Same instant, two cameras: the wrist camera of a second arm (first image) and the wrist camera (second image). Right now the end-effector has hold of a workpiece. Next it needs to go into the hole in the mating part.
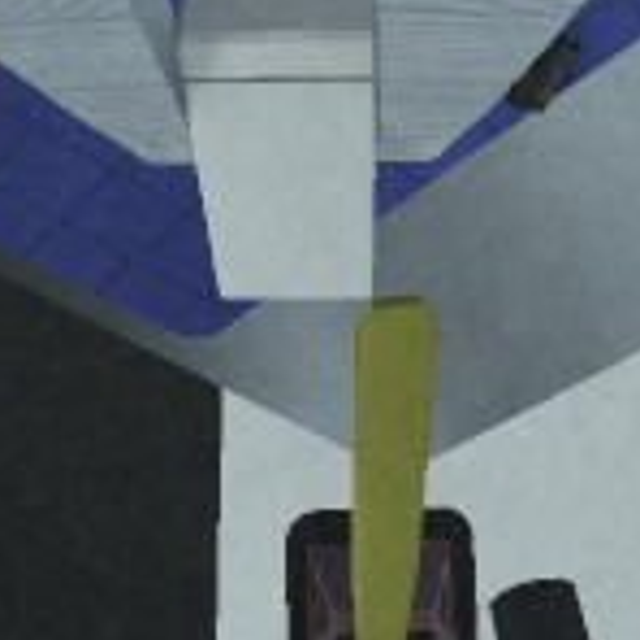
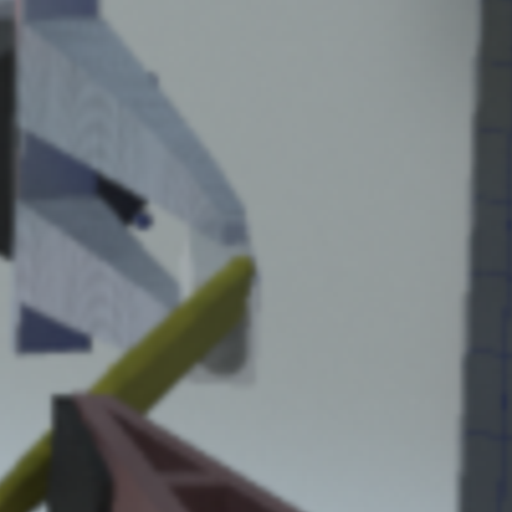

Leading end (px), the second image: (245, 281)

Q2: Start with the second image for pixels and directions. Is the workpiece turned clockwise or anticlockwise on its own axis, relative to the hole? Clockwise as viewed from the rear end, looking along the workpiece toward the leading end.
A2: Clockwise

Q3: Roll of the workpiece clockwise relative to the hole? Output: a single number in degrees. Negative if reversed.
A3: +10
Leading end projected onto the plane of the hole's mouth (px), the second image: (240, 258)
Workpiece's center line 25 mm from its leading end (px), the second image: (190, 332)

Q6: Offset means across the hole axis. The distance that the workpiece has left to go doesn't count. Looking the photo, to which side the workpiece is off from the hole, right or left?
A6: Right
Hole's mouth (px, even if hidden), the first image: (297, 260)
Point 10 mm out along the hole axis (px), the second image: (227, 354)
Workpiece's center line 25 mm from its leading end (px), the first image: (391, 440)
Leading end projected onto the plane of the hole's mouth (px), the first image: (401, 247)
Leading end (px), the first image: (398, 301)
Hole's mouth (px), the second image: (223, 332)

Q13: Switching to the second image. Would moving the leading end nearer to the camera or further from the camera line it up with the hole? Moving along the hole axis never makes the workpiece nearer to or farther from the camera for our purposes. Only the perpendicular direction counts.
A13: Further

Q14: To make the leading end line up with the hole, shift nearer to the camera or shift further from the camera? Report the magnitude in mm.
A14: 11.8 mm further
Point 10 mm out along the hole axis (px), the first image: (300, 306)
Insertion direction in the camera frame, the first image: [0.01, -0.46, -0.89]
